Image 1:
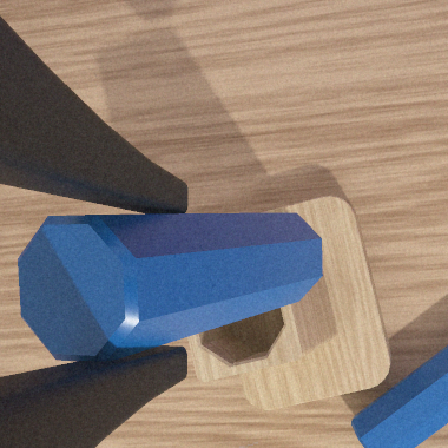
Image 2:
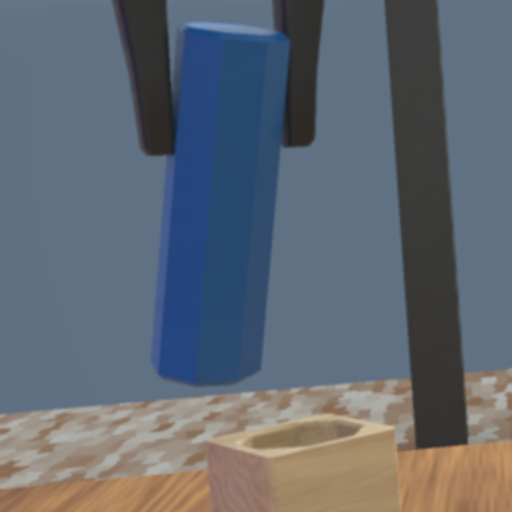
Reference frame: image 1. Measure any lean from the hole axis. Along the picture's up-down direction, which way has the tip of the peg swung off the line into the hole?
Upward
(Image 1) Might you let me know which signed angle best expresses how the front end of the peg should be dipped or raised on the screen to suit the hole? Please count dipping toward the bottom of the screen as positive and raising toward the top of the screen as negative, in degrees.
+6°
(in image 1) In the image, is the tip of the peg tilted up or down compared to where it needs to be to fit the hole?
up
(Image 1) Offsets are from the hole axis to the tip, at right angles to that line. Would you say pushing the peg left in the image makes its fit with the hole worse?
No
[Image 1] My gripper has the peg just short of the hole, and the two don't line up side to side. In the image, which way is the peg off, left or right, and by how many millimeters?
Right, 14.4 mm
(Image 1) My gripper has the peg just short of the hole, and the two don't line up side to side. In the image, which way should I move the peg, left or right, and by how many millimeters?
Left, 14.4 mm
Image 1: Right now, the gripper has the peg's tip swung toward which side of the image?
Right
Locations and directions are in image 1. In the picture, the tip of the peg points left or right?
right
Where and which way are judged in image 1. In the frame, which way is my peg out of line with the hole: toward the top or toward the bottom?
top
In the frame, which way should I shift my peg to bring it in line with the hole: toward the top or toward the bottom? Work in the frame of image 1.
bottom
